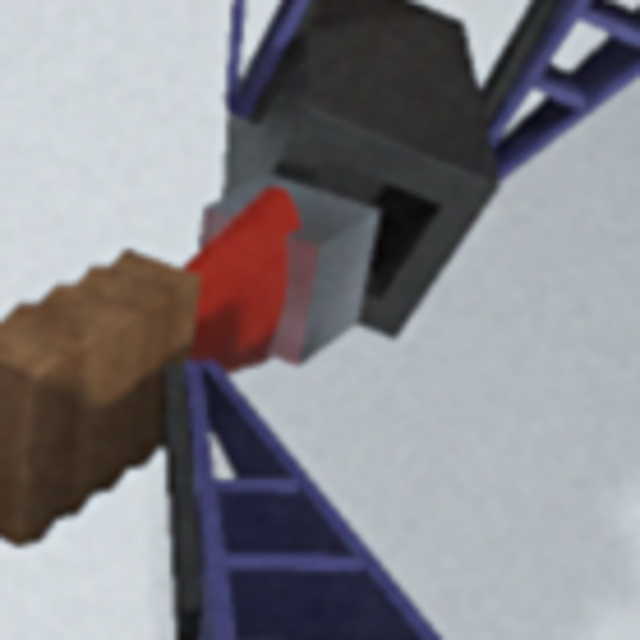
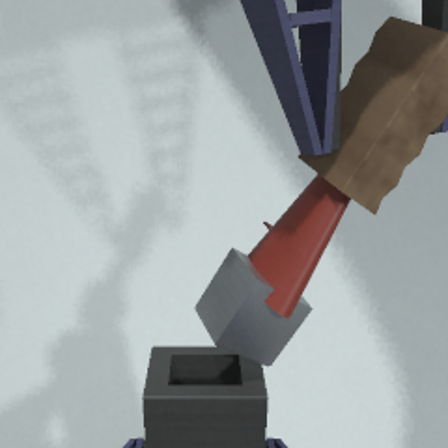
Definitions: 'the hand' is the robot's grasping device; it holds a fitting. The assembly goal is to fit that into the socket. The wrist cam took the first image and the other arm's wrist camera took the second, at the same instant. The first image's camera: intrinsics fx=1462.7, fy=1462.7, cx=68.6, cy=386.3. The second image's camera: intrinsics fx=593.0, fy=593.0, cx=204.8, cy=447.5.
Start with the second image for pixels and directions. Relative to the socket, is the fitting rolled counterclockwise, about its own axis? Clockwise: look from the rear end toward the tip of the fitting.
Yes
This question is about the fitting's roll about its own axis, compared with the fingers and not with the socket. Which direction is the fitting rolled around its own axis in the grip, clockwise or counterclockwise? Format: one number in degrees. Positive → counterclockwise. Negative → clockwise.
-5
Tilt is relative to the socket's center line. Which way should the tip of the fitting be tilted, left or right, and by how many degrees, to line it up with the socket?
Right, 32 degrees
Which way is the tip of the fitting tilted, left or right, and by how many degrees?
Left, 32 degrees
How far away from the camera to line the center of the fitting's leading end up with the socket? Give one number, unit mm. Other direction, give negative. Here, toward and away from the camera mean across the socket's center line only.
0
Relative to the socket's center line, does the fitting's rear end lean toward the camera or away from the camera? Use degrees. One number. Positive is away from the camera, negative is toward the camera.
1
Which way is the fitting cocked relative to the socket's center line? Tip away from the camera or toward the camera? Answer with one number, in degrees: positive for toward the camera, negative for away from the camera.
1
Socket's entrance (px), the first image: [354, 231]
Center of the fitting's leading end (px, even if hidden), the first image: [314, 247]
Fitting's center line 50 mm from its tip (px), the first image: [69, 398]
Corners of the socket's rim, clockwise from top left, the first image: [326, 157], [443, 205], [380, 300], [269, 256]
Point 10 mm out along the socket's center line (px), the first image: [357, 276]
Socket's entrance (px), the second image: [205, 369]
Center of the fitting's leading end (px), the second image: [231, 338]
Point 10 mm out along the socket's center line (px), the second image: [205, 326]
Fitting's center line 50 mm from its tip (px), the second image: [384, 110]
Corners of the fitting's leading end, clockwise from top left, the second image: [195, 310], [245, 332], [267, 366], [215, 345]
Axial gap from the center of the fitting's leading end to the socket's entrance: 7 mm
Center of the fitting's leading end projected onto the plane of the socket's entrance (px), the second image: [230, 369]
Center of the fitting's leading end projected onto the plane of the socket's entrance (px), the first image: [313, 215]
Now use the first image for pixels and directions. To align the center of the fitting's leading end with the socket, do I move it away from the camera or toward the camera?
Away
